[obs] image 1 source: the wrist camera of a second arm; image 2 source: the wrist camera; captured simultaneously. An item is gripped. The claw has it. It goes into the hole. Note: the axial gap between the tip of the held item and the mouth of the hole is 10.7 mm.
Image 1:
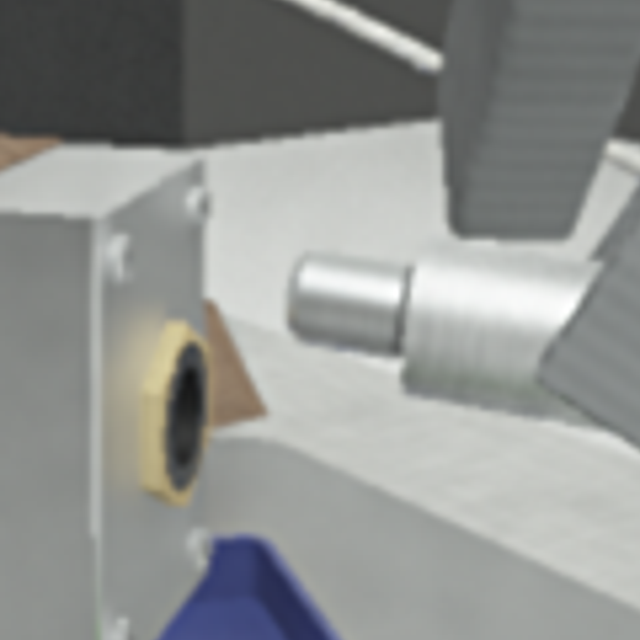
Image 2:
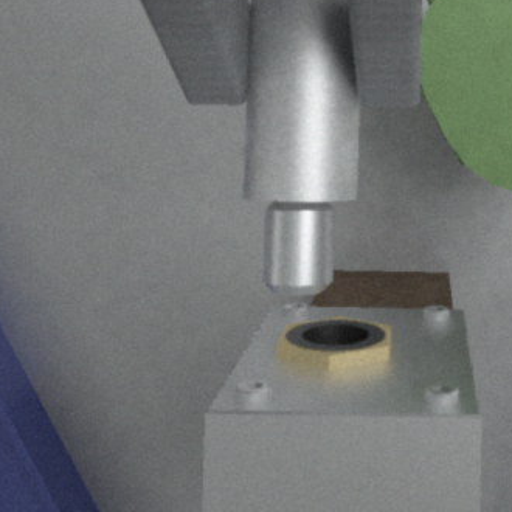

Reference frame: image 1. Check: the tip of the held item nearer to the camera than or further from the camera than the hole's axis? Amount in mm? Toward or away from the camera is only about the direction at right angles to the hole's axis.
Further, 0.7 mm
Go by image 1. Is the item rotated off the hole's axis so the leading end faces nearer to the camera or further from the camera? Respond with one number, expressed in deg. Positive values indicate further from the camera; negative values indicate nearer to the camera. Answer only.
-2
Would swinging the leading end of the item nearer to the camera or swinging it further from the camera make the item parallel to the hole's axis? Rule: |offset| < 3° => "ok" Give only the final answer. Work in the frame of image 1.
ok
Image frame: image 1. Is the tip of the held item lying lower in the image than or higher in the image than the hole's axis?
Higher
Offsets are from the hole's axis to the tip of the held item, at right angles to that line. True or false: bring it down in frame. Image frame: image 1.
True
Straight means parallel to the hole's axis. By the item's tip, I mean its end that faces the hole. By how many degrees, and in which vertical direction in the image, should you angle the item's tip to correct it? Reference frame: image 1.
6° down
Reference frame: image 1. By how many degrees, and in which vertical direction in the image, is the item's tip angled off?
6° up
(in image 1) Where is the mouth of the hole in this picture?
(186, 416)
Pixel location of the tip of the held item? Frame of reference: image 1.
(292, 293)
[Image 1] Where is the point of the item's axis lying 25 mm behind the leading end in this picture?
(519, 332)
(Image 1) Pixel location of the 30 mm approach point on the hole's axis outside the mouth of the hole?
(458, 441)
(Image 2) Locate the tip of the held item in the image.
(297, 291)
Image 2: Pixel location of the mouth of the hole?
(335, 334)
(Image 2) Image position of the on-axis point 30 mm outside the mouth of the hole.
(340, 156)
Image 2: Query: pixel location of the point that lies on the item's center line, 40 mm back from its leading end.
(305, 32)
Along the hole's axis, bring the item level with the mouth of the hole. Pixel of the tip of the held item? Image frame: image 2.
(295, 362)
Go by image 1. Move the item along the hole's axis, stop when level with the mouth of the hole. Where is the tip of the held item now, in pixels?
(199, 286)
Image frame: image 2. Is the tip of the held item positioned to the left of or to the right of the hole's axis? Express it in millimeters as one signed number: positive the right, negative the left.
-6.3
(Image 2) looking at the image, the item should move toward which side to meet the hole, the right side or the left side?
the right side
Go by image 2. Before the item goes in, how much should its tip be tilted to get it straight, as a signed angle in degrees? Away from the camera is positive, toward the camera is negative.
+6°
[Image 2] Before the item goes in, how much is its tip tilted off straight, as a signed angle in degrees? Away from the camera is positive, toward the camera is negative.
-6°
